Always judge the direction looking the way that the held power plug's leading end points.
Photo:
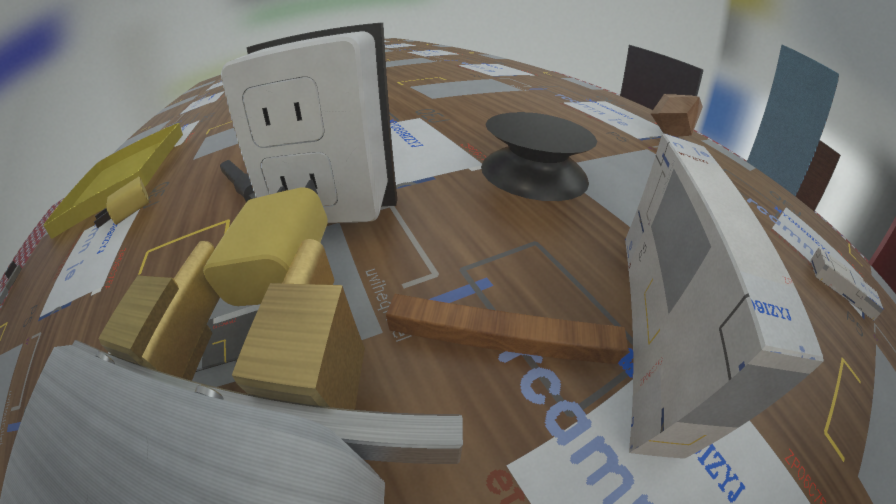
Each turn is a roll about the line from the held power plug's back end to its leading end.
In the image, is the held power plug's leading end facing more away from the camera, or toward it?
away

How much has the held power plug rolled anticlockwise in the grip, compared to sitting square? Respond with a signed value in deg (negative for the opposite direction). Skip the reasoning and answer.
+7
